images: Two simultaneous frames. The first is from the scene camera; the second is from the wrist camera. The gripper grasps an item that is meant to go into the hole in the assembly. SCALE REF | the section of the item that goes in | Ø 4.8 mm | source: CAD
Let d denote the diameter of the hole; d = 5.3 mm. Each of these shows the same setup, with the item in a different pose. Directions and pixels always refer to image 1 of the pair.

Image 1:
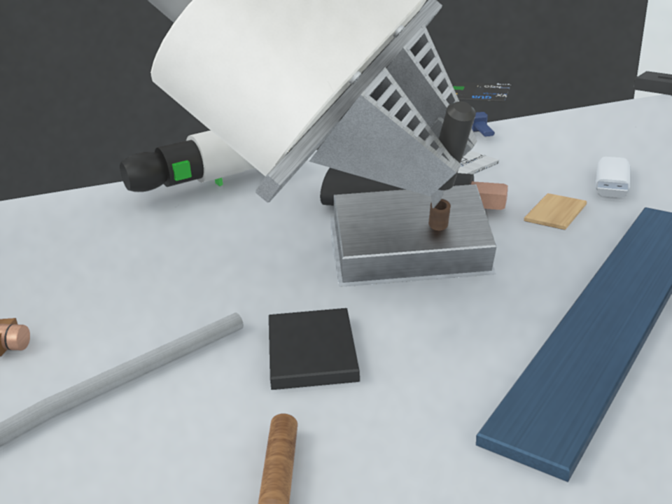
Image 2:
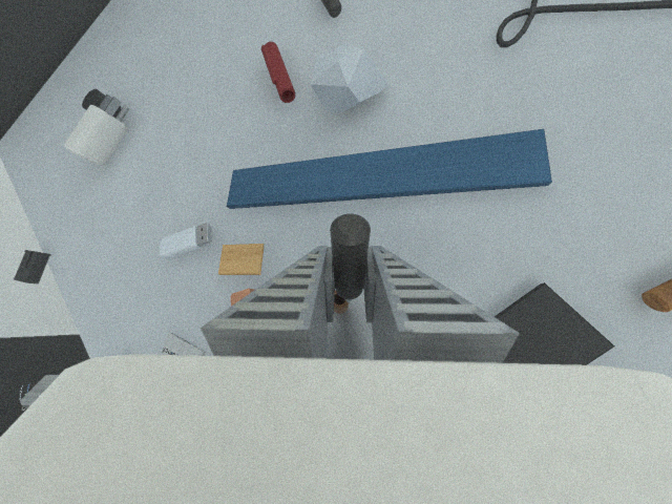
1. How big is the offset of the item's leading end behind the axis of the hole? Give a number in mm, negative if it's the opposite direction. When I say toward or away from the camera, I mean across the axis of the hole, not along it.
-3.1

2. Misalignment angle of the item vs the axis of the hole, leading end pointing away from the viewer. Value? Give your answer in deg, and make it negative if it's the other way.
2

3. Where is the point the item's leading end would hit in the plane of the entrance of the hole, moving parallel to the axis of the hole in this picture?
(432, 209)

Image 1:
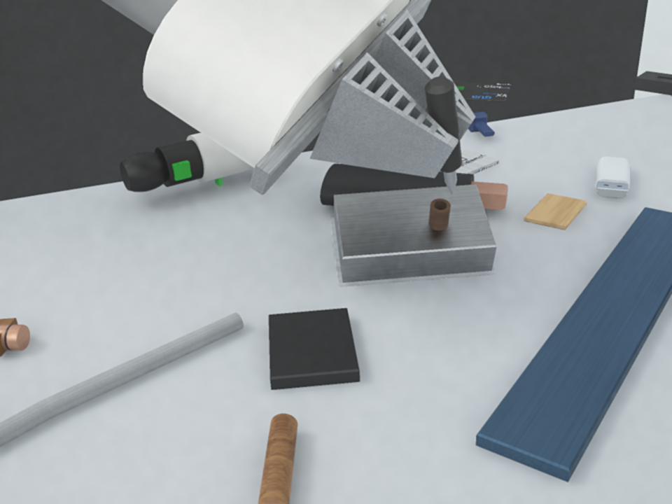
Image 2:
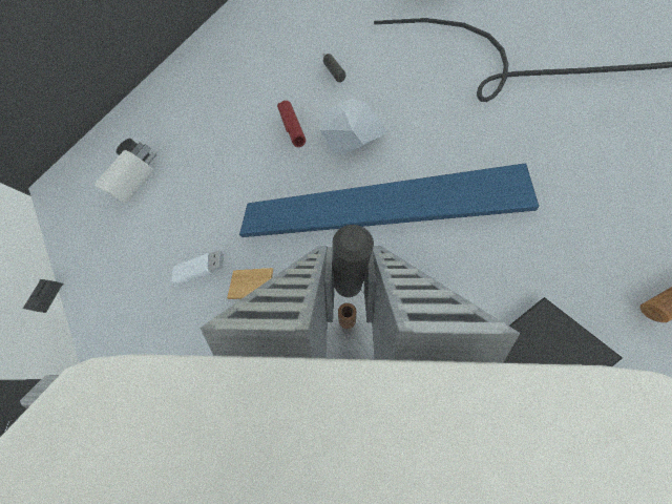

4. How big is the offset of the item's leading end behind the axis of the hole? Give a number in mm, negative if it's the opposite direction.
-1.2

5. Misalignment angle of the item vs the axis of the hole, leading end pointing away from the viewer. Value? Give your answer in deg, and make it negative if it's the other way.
-2

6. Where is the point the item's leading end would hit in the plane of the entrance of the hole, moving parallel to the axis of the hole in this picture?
(450, 208)

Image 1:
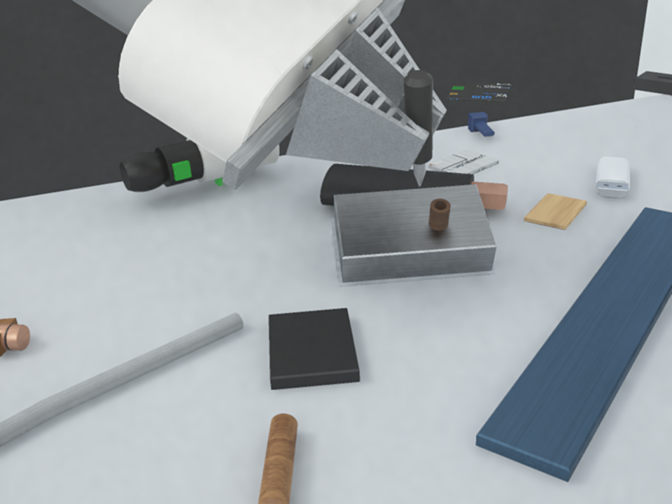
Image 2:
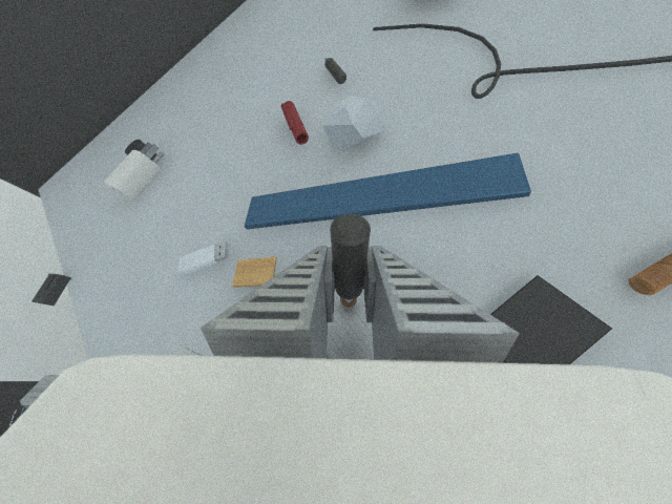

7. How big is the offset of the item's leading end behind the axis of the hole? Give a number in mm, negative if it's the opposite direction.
3.4

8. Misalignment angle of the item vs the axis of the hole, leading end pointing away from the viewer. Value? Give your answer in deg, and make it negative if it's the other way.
-1

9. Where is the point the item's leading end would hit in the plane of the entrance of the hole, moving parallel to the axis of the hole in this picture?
(418, 197)

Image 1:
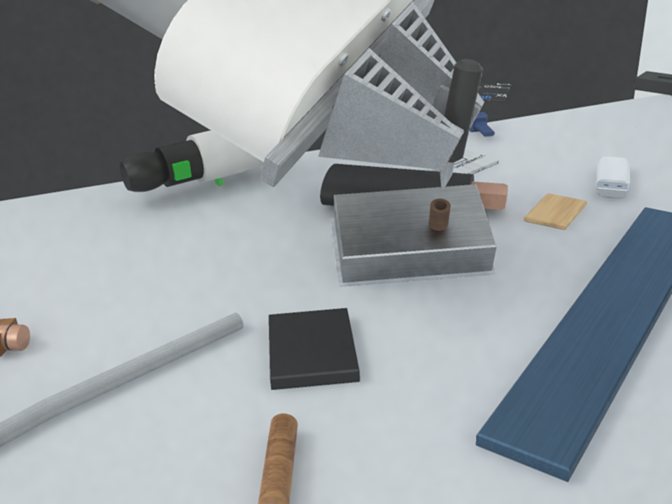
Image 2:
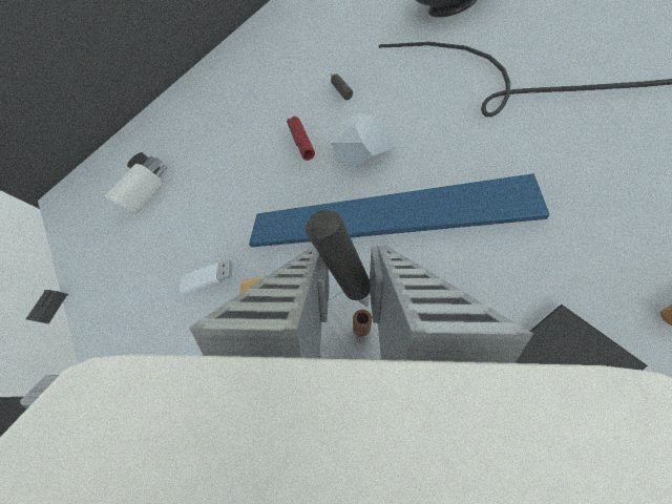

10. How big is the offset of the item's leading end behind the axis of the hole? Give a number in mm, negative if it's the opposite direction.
-1.7

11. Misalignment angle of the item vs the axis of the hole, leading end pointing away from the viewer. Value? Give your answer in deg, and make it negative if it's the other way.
-17

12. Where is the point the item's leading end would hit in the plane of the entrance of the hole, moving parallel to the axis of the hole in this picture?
(440, 208)
